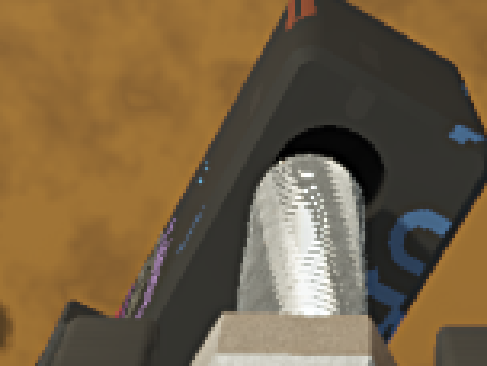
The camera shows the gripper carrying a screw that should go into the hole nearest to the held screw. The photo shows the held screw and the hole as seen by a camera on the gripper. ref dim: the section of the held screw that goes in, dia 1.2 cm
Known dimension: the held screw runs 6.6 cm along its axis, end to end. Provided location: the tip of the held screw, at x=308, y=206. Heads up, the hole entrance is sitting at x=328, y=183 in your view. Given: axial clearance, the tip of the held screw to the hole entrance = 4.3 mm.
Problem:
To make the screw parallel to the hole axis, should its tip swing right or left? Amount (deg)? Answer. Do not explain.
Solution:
Left, 1°
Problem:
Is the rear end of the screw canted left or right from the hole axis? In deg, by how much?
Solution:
Left, 1°
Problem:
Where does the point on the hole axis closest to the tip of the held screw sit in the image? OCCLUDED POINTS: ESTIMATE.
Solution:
x=328, y=193
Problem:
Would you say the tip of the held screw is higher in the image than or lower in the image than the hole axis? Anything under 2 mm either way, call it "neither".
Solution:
neither
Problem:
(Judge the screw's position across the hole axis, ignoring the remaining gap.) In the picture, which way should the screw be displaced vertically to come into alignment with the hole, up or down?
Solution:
Up
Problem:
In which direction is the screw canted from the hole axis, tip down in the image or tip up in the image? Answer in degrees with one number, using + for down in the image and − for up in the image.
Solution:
-2
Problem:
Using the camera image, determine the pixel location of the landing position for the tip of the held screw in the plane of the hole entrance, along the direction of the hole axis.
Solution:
x=308, y=196
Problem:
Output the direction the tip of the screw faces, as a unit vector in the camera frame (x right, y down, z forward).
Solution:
[0.03, -0.40, 0.92]
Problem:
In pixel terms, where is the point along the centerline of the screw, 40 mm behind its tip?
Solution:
x=299, y=345
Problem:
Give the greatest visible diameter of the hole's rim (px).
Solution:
117 px
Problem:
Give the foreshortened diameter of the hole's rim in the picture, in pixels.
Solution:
114 px
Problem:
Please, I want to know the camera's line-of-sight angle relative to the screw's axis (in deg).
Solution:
17°
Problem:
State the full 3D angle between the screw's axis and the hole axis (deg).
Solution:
2°
